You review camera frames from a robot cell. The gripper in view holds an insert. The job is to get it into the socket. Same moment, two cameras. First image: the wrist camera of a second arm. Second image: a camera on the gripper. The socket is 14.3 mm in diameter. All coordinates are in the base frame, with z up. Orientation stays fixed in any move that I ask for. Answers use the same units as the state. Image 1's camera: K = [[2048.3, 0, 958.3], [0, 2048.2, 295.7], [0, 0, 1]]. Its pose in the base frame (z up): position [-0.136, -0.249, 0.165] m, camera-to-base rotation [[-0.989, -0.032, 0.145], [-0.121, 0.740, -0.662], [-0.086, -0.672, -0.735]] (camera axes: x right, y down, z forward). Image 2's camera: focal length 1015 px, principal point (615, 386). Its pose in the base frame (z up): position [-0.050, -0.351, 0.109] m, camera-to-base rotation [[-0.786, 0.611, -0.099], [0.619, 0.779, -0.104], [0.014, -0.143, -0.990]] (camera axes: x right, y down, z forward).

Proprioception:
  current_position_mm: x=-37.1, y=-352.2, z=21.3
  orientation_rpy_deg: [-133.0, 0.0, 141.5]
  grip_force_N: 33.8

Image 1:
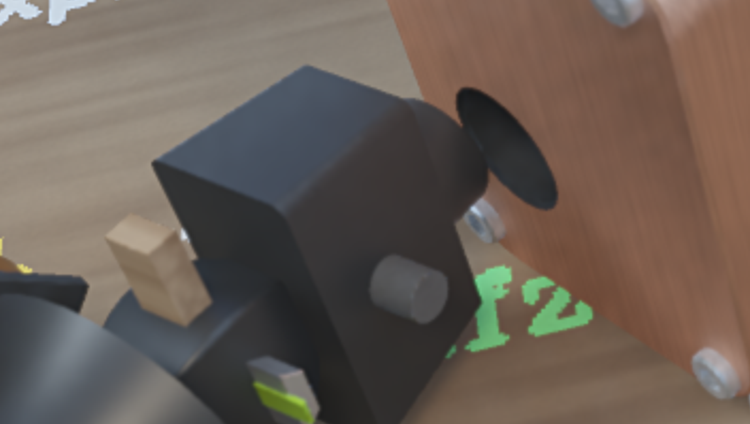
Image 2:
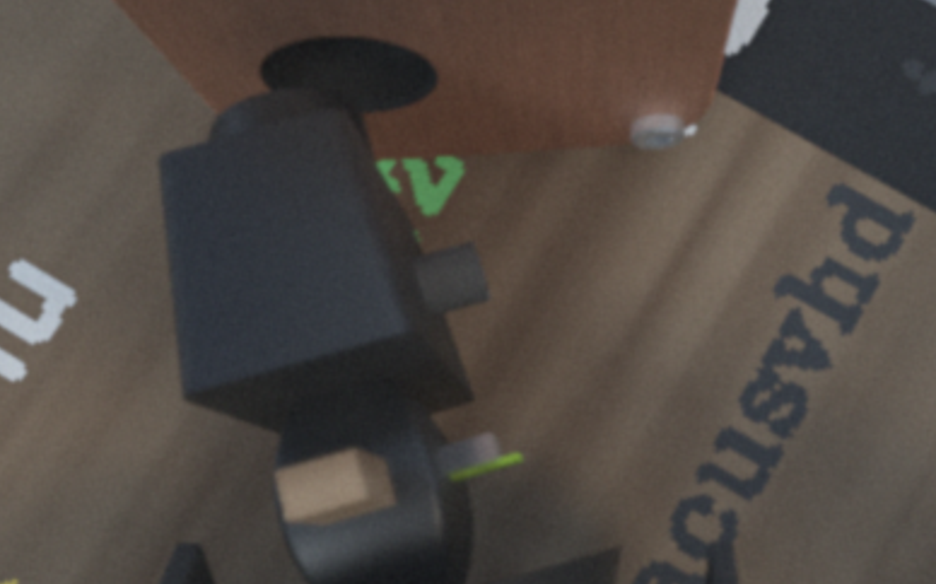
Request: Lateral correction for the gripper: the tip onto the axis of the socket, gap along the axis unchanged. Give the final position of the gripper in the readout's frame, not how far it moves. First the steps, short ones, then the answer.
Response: Now at x=-37.1, y=-352.2, z=21.3
Move by x=-4.8, y=3.2, z=-0.5
x: -37.1 - 4.8 = -41.9
y: -352.2 + 3.2 = -349.0
z: 21.3 - 0.5 = 20.8
Final answer: x=-41.9, y=-349.0, z=20.8
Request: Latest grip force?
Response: 33.8 N
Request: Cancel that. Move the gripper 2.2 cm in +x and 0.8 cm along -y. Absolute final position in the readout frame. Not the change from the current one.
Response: x=-15.1, y=-360.2, z=21.3
